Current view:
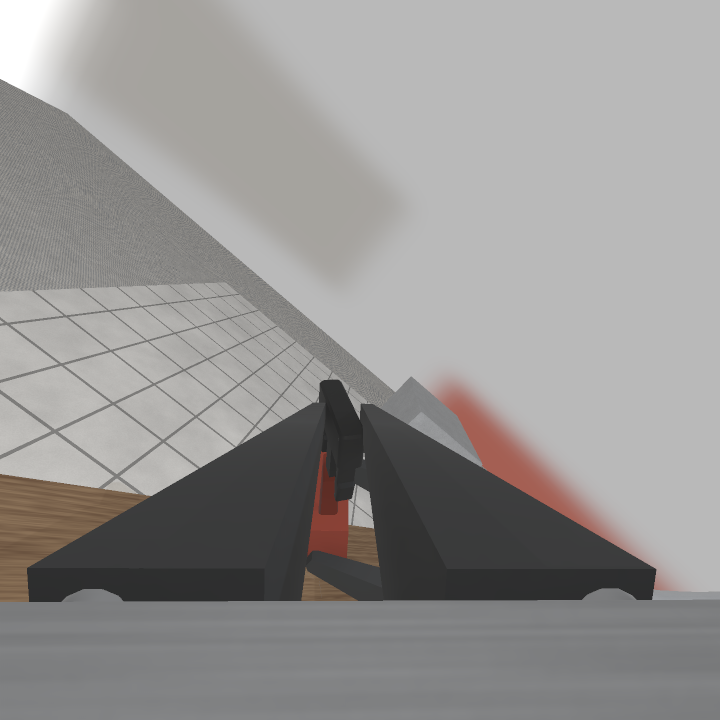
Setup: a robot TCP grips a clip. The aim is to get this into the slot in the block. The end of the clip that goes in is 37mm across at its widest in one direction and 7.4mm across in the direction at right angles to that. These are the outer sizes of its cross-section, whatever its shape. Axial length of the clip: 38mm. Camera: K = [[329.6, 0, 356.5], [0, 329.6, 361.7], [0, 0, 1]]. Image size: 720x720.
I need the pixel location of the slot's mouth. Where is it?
[329, 480]
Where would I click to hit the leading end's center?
[335, 470]
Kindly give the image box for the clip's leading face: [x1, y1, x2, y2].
[320, 445, 352, 501]
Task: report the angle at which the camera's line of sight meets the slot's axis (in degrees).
42.8°
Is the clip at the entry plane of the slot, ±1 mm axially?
No
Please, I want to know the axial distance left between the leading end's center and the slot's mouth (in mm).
11 mm
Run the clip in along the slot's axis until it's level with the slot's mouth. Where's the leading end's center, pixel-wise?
[334, 488]
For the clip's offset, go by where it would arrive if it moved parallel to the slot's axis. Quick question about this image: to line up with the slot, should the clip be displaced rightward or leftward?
It should be displaced leftward.
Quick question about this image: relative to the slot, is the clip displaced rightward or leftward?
It's displaced rightward.
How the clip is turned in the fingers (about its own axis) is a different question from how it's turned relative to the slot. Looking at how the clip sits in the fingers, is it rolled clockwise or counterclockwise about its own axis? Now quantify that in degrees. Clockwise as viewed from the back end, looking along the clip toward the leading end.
Counterclockwise, 15.2°
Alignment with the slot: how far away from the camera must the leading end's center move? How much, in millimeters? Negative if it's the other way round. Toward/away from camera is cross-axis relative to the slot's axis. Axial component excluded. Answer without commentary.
4
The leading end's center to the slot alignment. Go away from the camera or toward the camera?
Away
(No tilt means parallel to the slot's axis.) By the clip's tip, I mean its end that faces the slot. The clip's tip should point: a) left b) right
b
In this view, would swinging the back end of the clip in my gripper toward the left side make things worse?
No
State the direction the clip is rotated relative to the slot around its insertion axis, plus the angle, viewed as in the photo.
counterclockwise, 15.2°
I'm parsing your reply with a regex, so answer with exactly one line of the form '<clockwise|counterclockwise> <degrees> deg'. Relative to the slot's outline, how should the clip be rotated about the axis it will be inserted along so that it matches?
clockwise 15.2 deg
